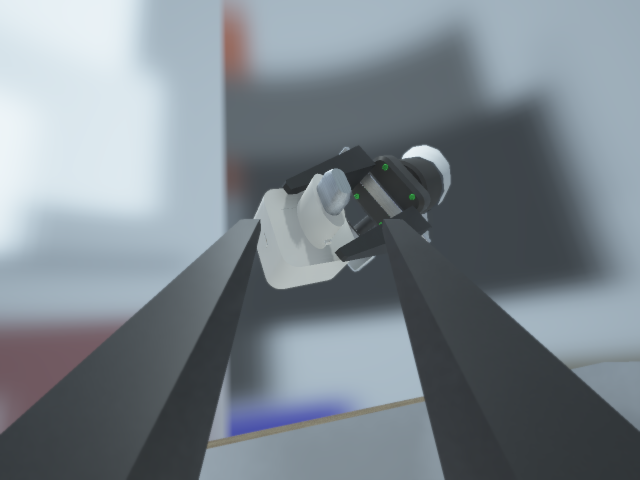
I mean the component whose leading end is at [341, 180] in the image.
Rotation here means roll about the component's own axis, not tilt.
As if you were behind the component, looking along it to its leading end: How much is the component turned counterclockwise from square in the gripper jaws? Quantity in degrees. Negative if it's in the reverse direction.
+21
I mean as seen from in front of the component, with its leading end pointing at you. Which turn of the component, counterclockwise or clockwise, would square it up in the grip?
Counterclockwise
